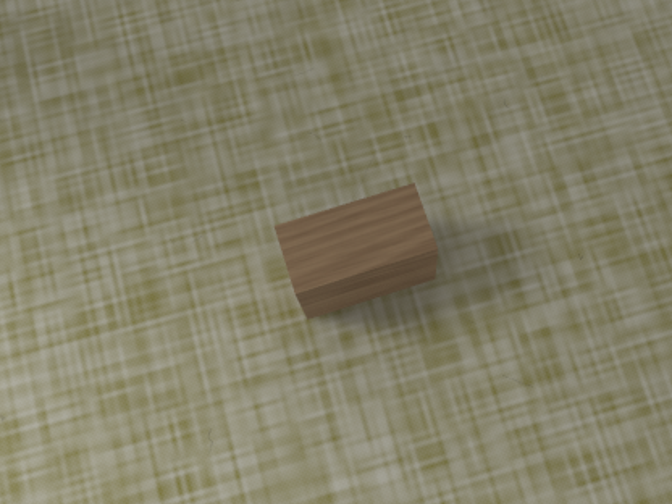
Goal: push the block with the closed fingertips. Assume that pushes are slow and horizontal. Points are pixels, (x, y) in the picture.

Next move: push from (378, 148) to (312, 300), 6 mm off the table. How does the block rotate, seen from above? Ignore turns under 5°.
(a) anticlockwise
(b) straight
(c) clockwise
a

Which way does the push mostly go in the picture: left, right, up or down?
down
